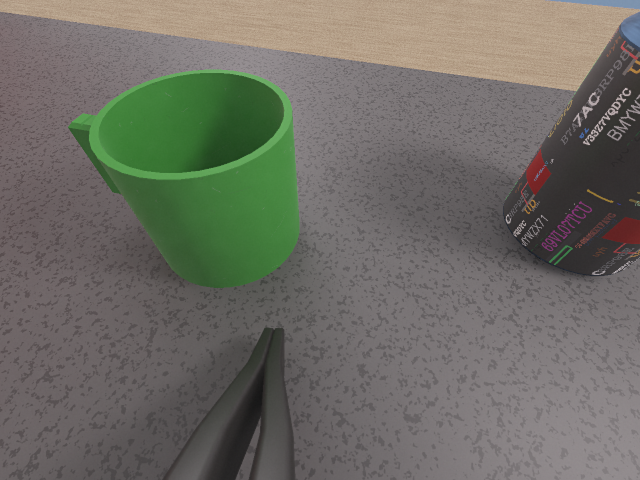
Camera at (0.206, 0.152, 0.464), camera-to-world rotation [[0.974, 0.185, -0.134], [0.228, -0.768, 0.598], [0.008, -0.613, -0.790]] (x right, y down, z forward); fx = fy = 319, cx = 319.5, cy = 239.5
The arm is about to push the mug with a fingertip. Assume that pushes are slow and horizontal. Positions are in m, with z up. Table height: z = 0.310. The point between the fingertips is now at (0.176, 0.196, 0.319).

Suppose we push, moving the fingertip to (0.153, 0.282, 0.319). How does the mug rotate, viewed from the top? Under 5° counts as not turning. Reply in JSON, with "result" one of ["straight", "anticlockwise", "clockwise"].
{"result": "anticlockwise"}

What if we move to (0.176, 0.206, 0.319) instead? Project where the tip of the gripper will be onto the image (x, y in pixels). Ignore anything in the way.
(281, 328)
